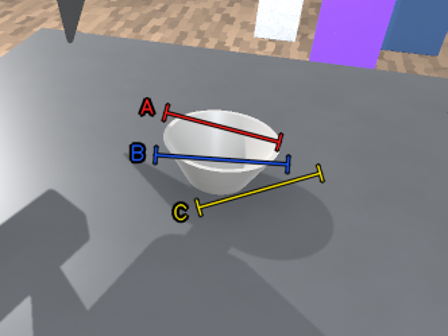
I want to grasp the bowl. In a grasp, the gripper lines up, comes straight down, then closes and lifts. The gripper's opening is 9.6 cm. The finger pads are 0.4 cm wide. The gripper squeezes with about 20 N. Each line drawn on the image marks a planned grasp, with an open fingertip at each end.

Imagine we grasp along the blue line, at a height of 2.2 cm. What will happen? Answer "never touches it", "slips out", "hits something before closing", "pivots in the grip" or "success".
success
